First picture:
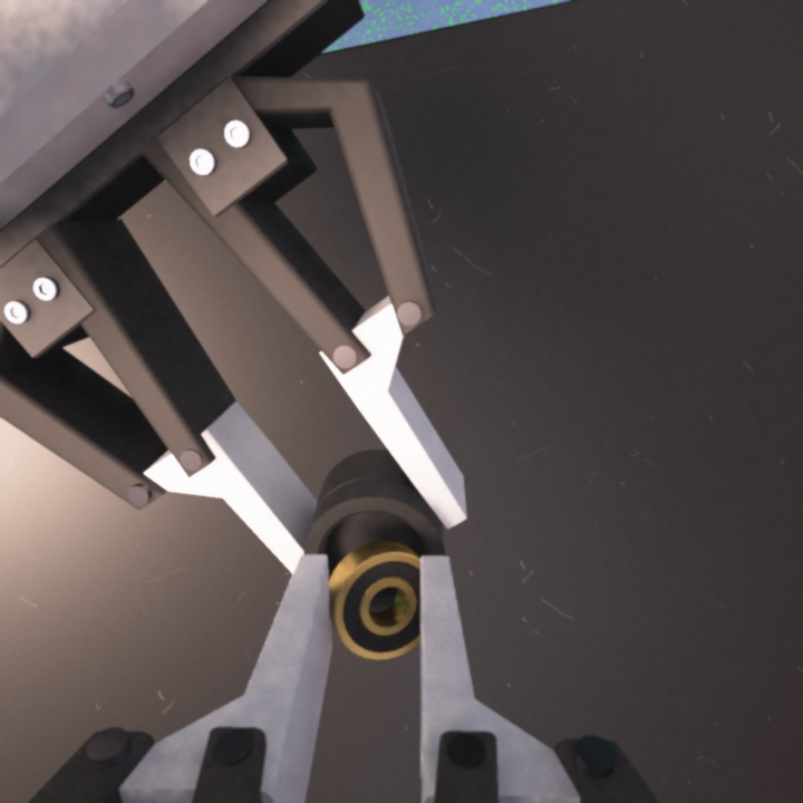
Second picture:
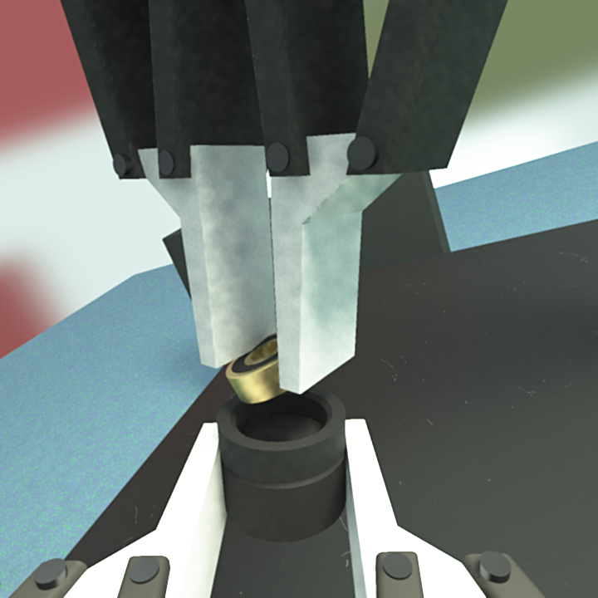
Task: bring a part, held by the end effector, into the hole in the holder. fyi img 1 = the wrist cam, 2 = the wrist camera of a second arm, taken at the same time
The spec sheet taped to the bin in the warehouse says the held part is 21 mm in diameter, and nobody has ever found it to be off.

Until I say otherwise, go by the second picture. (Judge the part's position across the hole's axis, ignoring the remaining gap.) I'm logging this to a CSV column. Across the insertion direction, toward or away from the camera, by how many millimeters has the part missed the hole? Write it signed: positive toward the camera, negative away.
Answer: -2.2

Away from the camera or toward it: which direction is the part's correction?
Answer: Toward the camera.

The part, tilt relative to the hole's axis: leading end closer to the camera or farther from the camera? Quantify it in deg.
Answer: closer, 3°

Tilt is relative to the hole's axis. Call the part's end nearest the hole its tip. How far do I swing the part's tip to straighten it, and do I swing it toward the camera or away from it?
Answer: 3°, away from the camera

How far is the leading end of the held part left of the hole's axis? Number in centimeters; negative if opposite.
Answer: -0.01

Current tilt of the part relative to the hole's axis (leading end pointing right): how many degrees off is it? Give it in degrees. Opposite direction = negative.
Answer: 25

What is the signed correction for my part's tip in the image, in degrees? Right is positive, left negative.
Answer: -25°
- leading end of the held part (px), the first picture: (378, 592)
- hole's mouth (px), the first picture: (374, 559)
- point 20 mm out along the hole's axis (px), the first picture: (367, 625)
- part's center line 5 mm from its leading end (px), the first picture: (386, 603)
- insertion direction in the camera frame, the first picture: [0.02, -0.35, 0.94]
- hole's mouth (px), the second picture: (281, 412)
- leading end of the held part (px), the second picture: (279, 374)
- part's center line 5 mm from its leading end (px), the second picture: (269, 356)
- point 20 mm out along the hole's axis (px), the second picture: (277, 331)
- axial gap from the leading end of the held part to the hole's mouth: 0.86 cm
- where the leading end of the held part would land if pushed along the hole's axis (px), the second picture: (281, 407)
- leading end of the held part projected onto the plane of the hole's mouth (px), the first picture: (380, 566)

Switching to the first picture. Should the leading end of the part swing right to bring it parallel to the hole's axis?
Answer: yes

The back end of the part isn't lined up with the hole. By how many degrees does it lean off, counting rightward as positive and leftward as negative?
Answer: +19°
